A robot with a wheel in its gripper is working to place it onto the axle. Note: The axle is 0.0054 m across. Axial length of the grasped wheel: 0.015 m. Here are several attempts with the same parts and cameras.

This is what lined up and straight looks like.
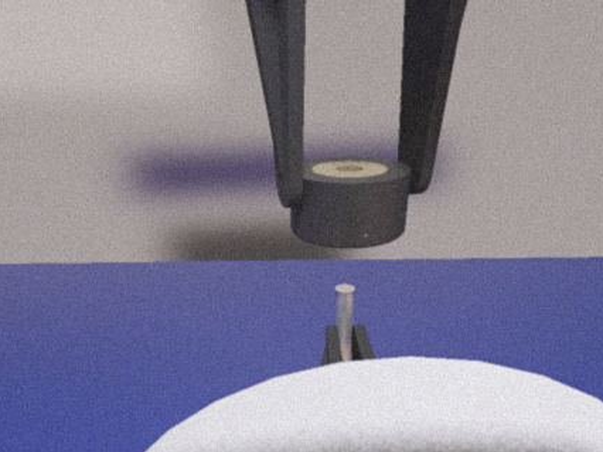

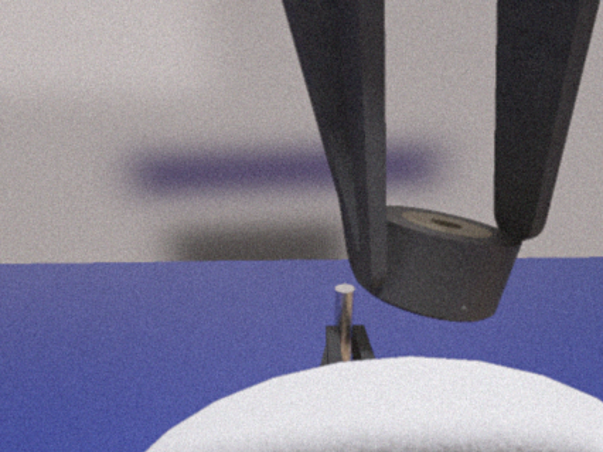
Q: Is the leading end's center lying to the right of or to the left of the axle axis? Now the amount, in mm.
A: 19.2 mm right
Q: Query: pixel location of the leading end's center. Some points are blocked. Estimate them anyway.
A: x=424, y=293
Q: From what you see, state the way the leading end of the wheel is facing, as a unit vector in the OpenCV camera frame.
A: [-0.17, 0.88, 0.44]

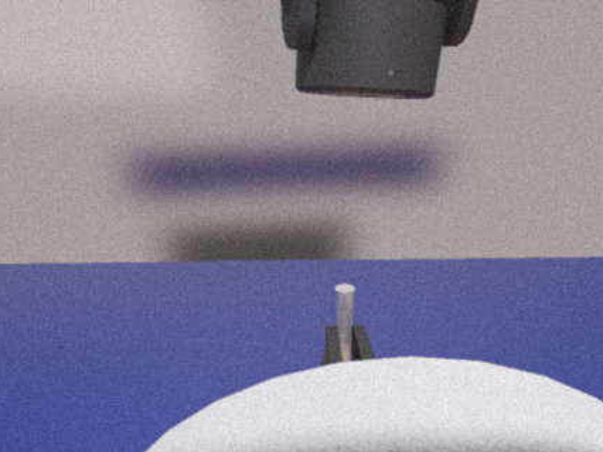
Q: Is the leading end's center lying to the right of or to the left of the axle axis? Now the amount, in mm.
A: 2.5 mm right
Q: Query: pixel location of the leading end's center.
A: x=363, y=95
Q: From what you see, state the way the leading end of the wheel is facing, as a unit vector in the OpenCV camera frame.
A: [-0.05, 0.90, 0.43]

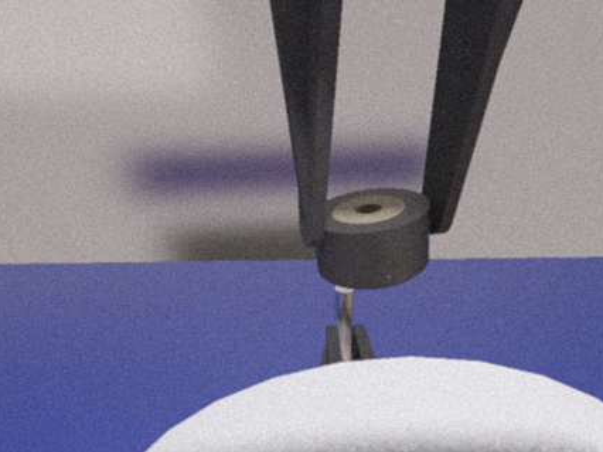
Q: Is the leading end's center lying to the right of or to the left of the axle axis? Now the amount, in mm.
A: 7.1 mm right
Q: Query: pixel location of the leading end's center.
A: x=372, y=263
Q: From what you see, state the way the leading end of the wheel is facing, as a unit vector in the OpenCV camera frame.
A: [0.16, 0.81, 0.57]

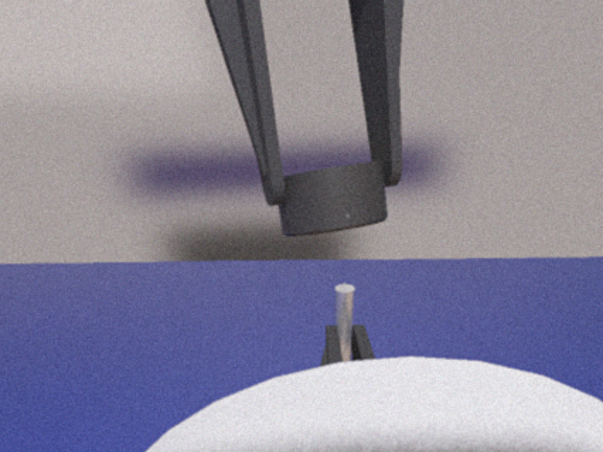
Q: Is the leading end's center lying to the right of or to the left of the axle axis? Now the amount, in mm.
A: 3.3 mm left
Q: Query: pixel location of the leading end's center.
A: x=334, y=227
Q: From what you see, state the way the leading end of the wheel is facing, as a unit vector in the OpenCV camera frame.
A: [0.15, 0.95, 0.29]

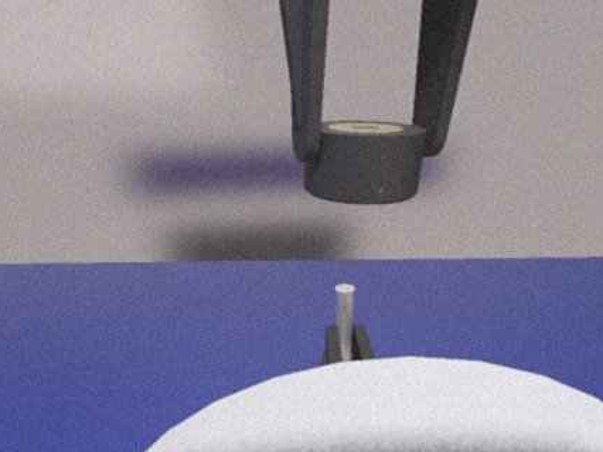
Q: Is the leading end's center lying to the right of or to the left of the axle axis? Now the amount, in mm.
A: 2.9 mm right
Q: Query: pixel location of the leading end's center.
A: x=360, y=190
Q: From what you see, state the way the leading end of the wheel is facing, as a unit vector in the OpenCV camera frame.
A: [-0.02, 0.86, 0.51]

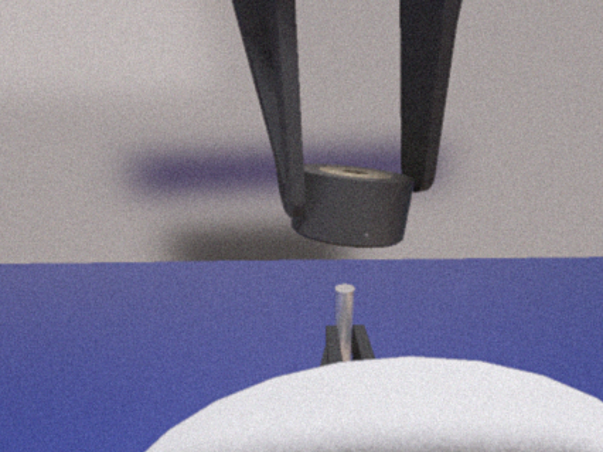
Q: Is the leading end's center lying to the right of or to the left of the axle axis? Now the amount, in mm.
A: 0.1 mm left
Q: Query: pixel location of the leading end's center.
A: x=346, y=233
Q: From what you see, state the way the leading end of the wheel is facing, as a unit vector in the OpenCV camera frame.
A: [-0.09, 0.89, 0.44]

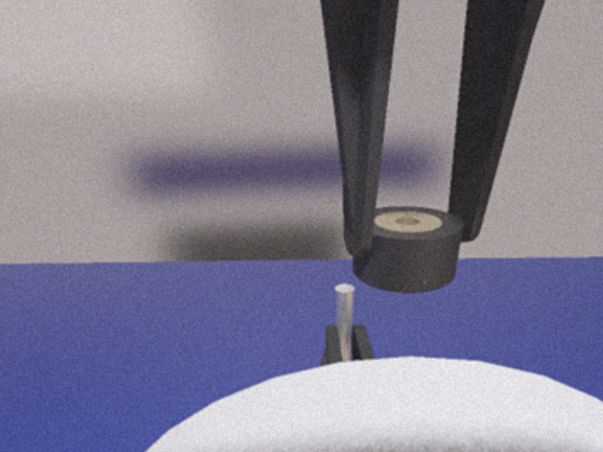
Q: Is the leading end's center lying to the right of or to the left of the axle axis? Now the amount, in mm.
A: 16.0 mm right
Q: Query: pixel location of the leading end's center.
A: x=402, y=272
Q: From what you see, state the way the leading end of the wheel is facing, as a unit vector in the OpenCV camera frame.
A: [0.03, 0.85, 0.53]
